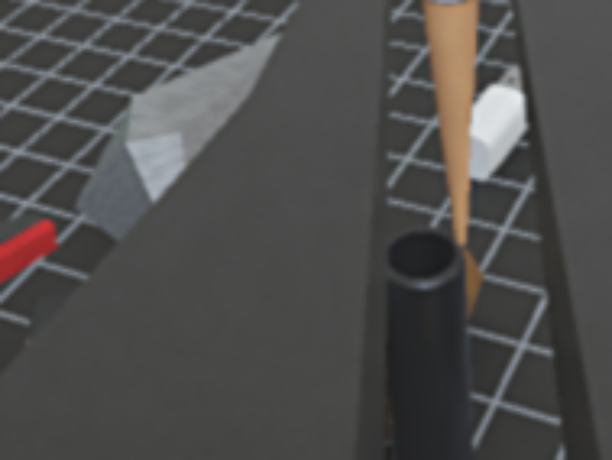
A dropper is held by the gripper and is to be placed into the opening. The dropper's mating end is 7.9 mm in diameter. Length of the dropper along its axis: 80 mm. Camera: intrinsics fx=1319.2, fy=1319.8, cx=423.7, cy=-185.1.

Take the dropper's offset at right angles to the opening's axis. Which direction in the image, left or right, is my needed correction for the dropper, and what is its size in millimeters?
Left, 6.0 mm

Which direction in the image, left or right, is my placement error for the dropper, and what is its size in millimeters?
Right, 6.0 mm

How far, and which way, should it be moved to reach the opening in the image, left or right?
6.0 mm left
